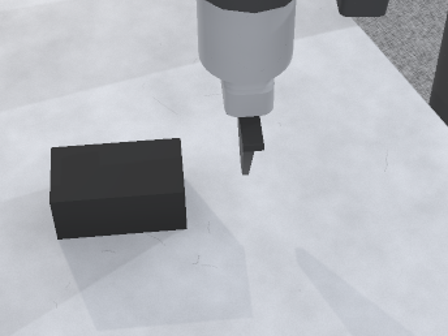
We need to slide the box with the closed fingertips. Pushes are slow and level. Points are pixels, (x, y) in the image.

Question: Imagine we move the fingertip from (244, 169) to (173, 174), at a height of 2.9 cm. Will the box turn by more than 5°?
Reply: No
